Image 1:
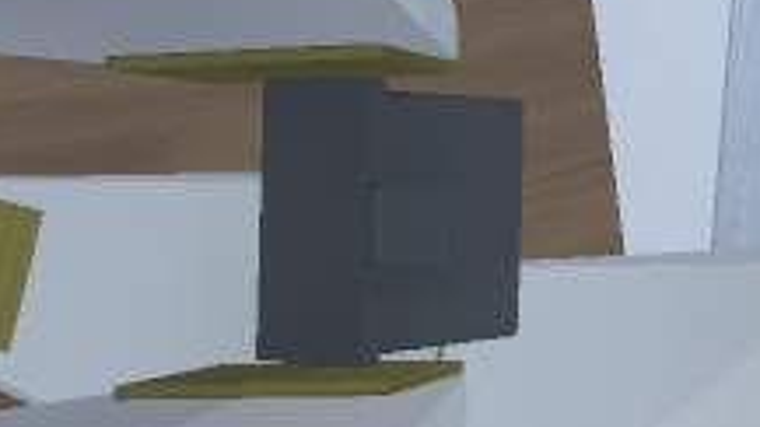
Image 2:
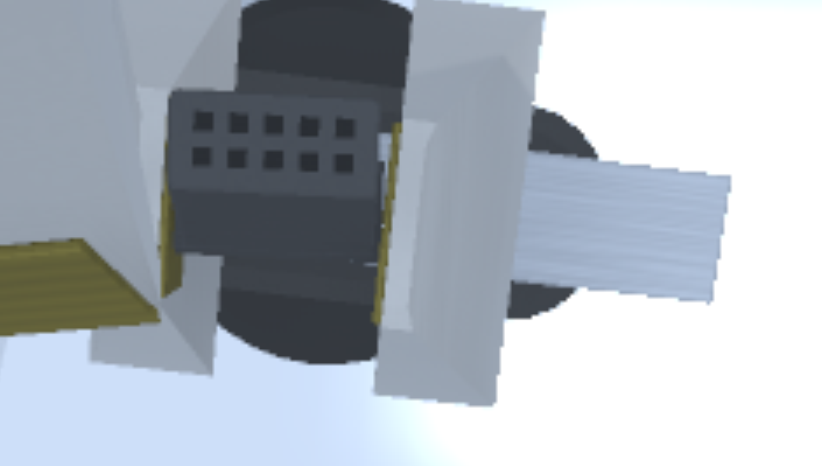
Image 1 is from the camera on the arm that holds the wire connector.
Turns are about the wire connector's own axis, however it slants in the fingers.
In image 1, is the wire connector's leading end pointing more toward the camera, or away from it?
Away

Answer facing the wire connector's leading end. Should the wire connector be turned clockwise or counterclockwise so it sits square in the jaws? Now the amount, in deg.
4° clockwise

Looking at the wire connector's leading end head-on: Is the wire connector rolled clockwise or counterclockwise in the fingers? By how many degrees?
4° counterclockwise

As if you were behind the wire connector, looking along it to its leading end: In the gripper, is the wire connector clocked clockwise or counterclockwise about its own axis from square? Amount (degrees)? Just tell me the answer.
4° clockwise

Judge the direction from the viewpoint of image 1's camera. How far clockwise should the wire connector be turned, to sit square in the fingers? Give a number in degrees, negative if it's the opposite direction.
-4
